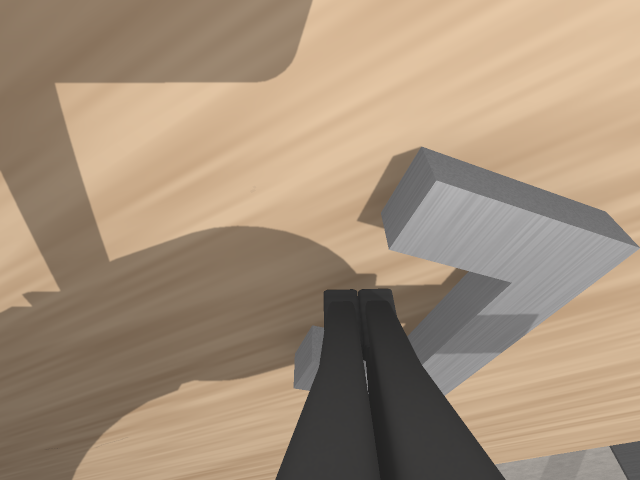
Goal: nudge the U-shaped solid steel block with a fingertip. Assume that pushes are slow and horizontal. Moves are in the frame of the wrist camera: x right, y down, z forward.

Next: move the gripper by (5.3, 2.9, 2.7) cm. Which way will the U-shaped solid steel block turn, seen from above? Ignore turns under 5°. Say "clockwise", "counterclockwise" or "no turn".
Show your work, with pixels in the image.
The push goes from (356, 297) to (503, 367).
In the image, it goes mostly right.
The center of mass is at (441, 317).
The push's line passes below the center of mass.
Pushing right, below the center of mass, turns it counterclockwise.
Answer: counterclockwise
